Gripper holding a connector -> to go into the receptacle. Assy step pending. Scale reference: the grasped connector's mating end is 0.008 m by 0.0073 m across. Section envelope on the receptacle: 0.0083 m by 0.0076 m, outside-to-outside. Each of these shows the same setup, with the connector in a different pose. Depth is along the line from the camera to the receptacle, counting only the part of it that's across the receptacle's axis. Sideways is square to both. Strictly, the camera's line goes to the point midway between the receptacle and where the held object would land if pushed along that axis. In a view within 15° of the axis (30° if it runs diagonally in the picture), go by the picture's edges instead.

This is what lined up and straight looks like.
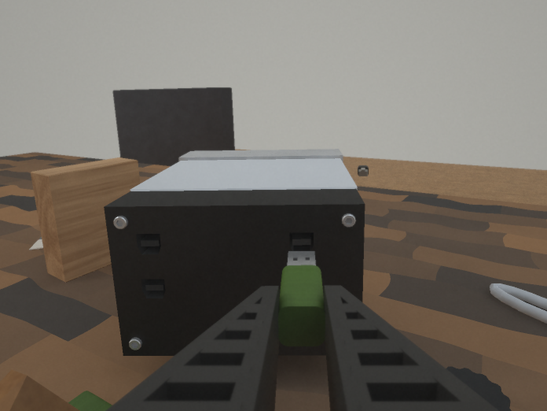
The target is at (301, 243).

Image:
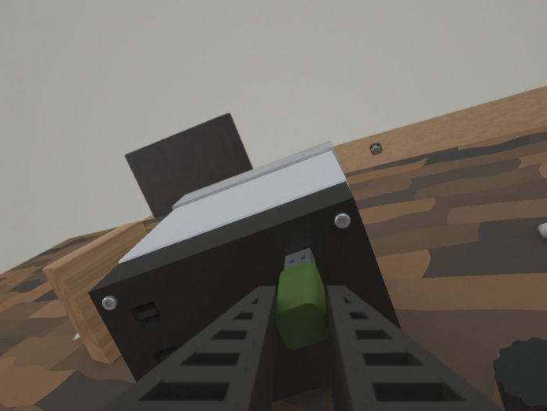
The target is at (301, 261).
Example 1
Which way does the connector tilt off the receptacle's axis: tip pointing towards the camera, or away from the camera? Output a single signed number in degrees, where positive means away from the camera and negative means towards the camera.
-0.1
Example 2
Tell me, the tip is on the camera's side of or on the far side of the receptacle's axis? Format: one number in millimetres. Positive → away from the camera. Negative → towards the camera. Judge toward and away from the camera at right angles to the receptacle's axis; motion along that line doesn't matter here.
0.0
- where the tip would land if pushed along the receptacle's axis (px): (301, 261)
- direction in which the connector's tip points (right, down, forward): [0.02, -0.22, 0.98]
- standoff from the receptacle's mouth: 0.2 mm

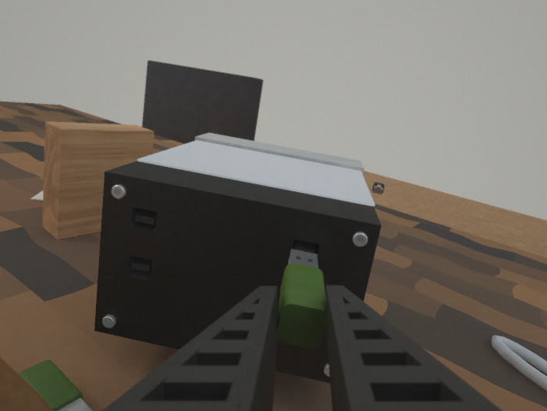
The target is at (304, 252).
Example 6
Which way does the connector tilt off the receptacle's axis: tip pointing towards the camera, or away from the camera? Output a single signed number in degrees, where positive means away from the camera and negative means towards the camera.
-0.2
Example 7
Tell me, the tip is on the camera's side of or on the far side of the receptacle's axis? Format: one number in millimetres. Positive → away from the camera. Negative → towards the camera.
1.3
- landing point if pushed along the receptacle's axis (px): (302, 256)
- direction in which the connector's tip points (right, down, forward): [0.02, -0.21, 0.98]
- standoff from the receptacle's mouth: 4.1 mm

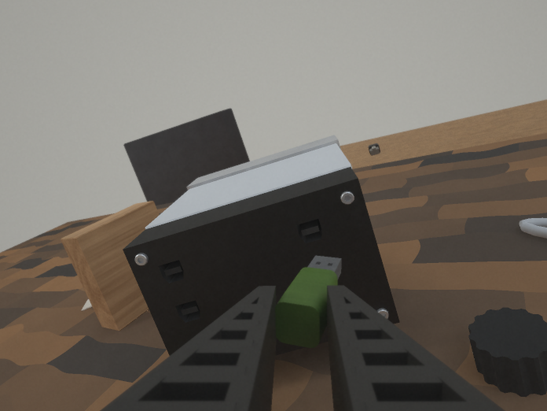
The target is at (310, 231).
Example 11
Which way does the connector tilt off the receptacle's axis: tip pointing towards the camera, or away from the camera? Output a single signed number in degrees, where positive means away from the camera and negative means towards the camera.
4.9
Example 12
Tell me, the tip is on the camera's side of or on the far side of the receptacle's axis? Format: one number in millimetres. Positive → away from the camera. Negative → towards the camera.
4.1
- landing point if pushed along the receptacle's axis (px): (324, 241)
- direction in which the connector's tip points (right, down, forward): [0.31, -0.15, 0.94]
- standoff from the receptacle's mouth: 21.1 mm

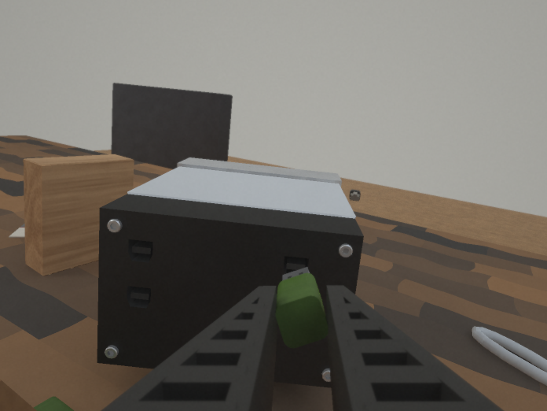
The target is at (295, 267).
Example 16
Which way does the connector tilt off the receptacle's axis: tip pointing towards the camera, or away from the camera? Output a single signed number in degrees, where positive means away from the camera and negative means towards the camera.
10.9
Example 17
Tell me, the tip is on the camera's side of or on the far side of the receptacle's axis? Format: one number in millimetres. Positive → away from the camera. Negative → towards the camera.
-1.0
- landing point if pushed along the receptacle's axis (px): (298, 265)
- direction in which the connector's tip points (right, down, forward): [-0.01, 0.02, 1.00]
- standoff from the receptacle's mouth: 12.6 mm

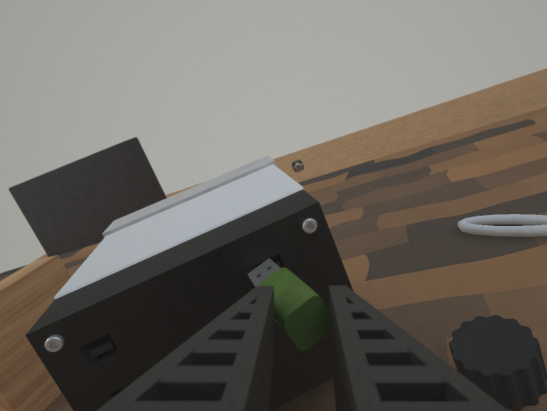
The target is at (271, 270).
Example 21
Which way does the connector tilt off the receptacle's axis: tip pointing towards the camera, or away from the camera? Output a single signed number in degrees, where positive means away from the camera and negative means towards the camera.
0.1
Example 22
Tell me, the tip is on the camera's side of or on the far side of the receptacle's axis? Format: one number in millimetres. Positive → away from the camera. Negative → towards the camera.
0.0
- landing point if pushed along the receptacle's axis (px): (263, 274)
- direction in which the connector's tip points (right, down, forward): [-0.39, -0.08, 0.92]
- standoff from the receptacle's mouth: 0.9 mm

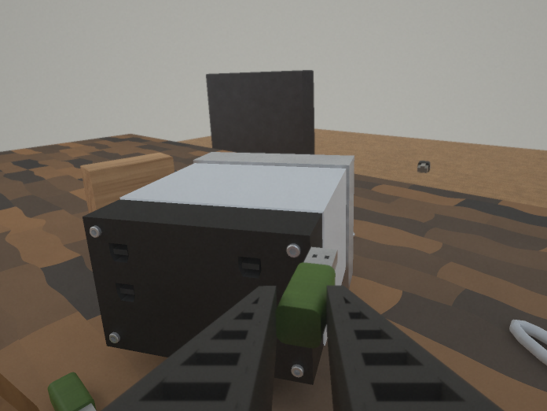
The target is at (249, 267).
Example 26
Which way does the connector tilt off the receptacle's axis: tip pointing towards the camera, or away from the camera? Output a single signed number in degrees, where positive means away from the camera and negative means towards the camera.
0.0
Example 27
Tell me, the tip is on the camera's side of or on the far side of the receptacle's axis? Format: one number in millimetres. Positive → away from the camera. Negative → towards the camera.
-21.5
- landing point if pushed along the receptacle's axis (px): (327, 249)
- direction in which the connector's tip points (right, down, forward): [0.26, -0.26, 0.93]
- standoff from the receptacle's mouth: 6.1 mm

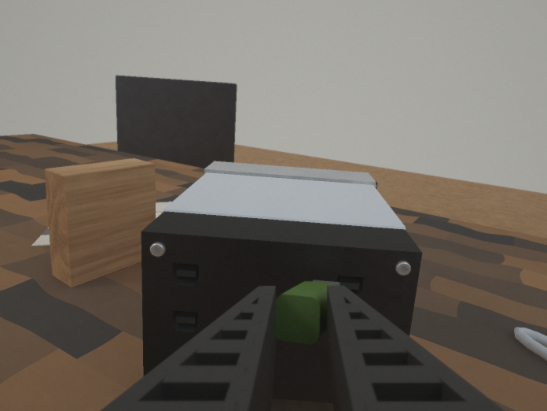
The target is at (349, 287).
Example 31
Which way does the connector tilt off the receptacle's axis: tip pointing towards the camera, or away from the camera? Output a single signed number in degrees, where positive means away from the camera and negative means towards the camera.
22.4
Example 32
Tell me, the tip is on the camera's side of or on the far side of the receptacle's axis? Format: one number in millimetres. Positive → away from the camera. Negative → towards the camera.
-3.3
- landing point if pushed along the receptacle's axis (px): (325, 281)
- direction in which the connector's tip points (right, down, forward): [0.29, 0.13, 0.95]
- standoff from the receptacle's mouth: 7.0 mm
